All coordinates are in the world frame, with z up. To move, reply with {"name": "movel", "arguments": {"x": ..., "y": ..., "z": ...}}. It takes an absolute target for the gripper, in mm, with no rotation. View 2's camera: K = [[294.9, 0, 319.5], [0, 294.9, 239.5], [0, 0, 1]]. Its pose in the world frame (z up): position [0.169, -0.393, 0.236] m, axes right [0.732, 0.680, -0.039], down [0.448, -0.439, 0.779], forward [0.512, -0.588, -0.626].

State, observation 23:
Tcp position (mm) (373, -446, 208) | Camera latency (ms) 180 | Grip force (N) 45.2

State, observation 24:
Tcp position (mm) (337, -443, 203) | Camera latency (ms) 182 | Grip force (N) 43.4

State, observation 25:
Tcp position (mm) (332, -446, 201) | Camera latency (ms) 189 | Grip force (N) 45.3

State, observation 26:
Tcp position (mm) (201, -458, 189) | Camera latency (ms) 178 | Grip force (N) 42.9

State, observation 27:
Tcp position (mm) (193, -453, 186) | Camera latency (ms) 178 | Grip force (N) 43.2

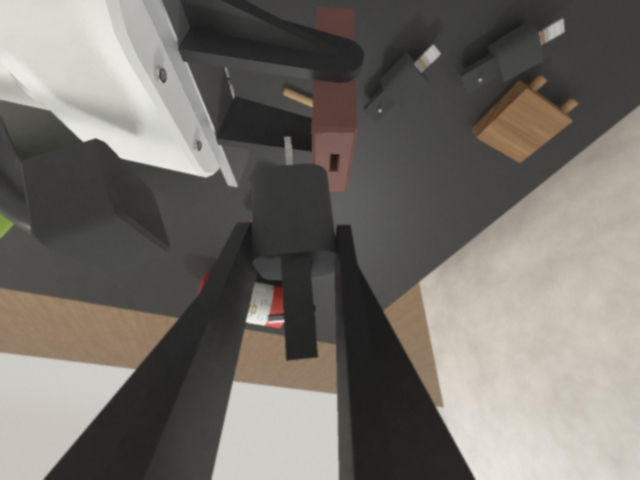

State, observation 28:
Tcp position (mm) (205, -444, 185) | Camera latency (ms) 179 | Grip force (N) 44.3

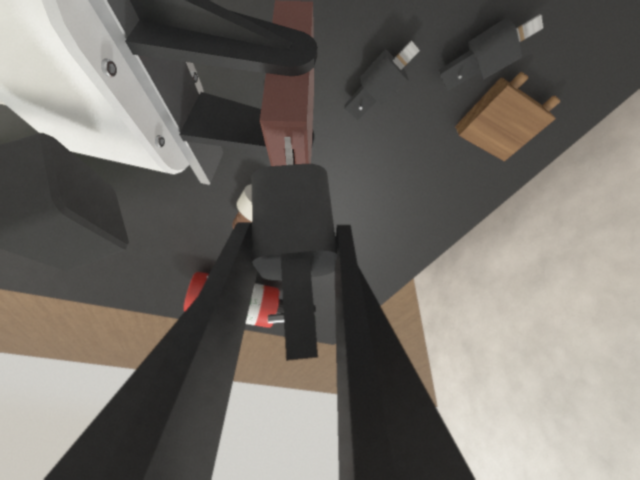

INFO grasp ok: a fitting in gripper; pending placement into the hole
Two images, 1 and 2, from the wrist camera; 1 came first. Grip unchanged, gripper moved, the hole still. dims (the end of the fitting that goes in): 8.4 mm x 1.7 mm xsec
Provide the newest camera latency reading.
179 ms
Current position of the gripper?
(205, -444, 185)
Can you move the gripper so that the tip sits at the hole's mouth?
{"name": "movel", "arguments": {"x": 210, "y": -451, "z": 180}}
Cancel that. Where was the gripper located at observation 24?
(337, -443, 203)
